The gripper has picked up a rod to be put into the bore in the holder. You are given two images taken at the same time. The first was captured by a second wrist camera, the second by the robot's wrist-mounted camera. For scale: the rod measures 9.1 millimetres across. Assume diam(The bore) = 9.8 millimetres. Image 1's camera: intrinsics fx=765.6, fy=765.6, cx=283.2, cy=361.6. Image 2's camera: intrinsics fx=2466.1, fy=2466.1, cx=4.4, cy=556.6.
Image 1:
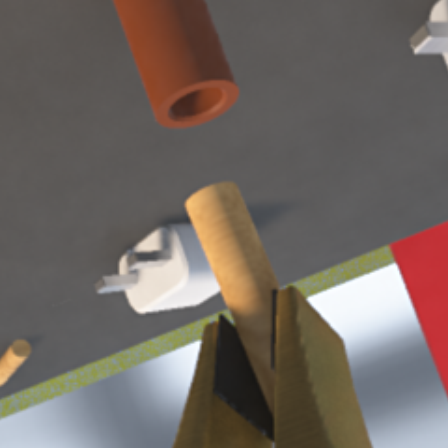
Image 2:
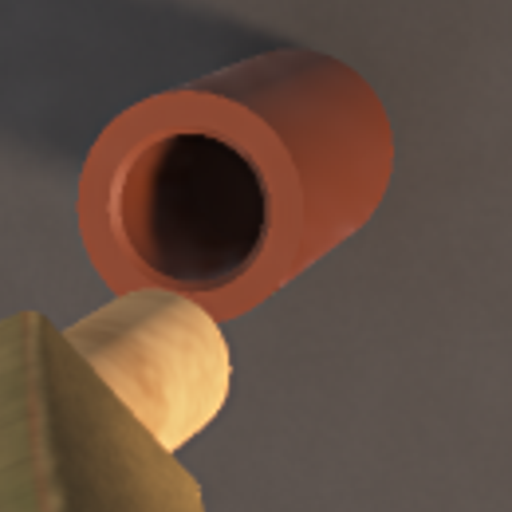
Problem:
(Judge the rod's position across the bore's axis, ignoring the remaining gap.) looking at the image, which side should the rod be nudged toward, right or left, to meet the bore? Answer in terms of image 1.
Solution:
right
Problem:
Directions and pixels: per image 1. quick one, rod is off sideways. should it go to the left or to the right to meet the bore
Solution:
to the right
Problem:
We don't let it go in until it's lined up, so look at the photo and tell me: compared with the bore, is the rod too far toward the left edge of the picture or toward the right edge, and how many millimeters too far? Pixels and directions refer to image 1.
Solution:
Toward the left edge, 3.1 mm
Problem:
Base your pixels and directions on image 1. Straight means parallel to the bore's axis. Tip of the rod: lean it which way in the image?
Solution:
Right
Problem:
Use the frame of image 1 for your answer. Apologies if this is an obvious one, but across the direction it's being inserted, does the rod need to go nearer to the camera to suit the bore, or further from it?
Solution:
further
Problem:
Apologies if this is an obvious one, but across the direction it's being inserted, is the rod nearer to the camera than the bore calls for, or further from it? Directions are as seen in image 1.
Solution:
nearer
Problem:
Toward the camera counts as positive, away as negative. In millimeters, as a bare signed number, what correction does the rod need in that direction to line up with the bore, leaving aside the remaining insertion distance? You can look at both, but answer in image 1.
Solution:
-6.3
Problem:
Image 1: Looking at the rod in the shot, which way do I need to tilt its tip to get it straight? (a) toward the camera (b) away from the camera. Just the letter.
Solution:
a
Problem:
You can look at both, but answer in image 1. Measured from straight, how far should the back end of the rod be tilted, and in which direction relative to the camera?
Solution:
1.5°, away from the camera
